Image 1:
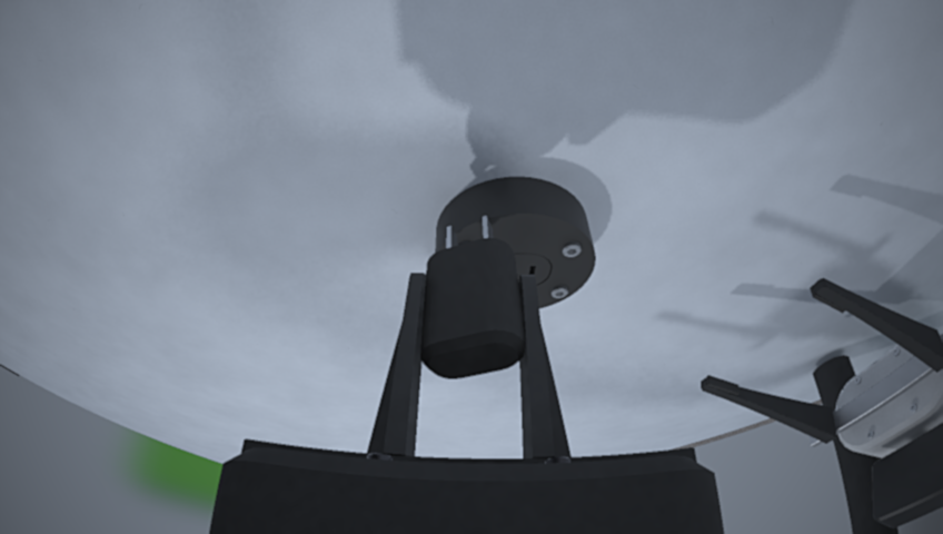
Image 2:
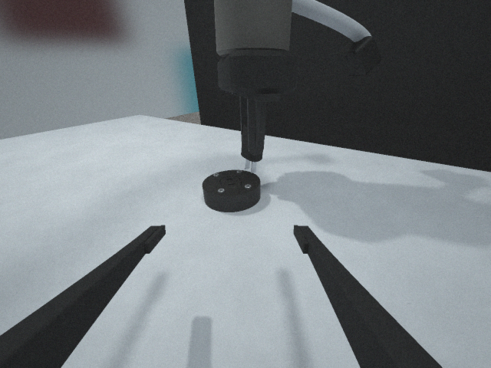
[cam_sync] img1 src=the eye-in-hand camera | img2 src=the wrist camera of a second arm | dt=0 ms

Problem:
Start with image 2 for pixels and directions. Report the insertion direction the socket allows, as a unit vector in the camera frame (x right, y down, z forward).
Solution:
[0.05, 0.89, 0.46]

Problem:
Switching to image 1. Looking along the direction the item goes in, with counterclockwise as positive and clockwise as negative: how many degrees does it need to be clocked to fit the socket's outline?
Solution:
-20°

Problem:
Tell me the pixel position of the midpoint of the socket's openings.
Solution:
(516, 271)

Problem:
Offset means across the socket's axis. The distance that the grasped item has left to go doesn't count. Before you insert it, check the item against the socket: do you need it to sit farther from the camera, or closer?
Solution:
Farther

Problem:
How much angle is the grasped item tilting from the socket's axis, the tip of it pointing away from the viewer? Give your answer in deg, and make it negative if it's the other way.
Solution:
8

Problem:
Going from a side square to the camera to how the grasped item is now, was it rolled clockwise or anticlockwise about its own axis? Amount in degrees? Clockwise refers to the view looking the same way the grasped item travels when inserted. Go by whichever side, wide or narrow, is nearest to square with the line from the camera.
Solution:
19° anticlockwise

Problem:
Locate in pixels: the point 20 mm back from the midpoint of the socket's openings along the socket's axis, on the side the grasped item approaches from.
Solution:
(520, 315)

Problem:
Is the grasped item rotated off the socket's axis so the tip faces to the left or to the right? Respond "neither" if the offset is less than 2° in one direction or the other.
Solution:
neither

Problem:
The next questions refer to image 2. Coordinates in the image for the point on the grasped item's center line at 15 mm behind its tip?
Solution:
(251, 158)

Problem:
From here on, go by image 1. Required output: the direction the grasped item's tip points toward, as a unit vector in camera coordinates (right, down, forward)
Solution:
[-0.02, -0.71, 0.71]

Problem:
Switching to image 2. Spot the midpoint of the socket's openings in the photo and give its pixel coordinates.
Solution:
(230, 181)

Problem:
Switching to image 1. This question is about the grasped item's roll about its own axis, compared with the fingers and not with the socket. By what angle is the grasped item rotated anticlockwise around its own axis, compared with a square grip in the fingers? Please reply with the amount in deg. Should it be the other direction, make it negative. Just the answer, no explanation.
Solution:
20

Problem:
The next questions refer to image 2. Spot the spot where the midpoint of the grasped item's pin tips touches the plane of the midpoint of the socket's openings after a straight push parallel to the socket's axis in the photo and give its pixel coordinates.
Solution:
(250, 171)

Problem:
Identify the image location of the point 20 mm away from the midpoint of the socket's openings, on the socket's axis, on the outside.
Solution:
(229, 164)

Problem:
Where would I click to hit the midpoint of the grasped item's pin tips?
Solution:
(249, 170)

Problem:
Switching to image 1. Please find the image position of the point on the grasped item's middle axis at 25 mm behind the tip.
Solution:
(471, 280)

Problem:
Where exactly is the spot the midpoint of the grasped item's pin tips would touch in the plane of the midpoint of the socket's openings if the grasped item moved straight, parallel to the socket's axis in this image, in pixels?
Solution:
(469, 224)

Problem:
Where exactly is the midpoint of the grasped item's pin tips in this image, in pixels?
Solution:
(469, 227)

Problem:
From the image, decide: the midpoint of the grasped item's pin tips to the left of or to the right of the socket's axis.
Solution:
left

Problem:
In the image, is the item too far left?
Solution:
Yes

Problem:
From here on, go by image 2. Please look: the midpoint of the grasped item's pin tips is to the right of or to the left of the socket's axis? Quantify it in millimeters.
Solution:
23 mm right

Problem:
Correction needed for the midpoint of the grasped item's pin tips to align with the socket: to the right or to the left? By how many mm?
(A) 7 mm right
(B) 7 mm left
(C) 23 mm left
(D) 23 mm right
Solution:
C

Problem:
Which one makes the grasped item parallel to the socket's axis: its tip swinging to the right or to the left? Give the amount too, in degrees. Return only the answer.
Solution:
8° right

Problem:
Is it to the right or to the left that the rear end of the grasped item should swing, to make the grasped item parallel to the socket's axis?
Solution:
left
